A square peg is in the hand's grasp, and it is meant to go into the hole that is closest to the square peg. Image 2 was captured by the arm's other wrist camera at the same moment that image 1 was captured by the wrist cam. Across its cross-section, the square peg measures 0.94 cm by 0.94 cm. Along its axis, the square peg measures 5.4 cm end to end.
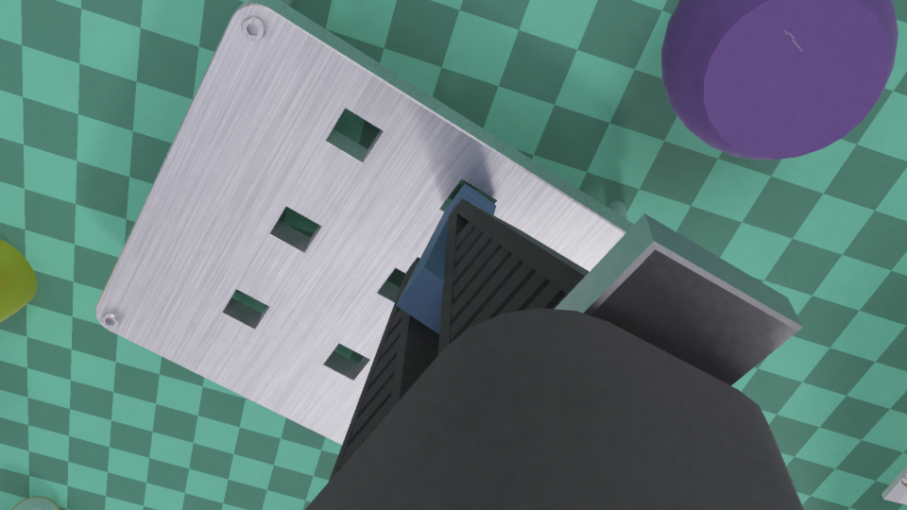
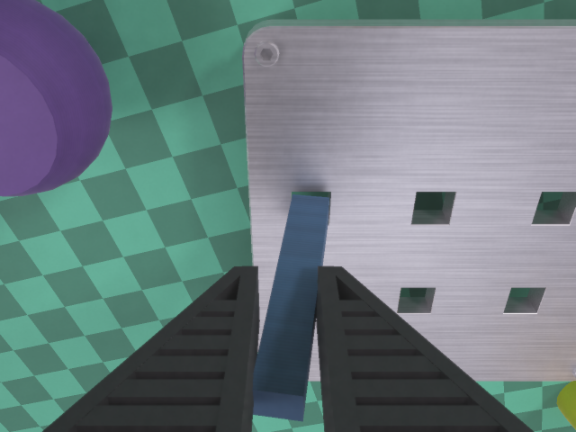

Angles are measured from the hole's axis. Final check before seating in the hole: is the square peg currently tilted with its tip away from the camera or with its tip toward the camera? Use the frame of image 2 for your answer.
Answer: It is tilted with its tip 9° toward the camera.
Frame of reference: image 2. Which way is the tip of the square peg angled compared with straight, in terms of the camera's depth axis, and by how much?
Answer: Toward the camera, 9°
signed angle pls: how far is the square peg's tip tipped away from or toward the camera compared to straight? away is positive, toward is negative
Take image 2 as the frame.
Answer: -9°
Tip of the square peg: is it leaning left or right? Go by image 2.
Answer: Right.
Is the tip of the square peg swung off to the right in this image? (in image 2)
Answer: Yes.
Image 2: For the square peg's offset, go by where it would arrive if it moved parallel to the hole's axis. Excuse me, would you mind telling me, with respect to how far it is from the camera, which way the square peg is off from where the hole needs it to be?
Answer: Too near the camera
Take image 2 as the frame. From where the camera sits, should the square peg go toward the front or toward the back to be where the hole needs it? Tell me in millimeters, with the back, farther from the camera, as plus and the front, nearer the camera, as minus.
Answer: +0.7 mm
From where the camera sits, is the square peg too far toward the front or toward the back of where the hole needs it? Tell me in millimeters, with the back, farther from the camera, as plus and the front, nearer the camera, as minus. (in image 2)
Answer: -0.7 mm
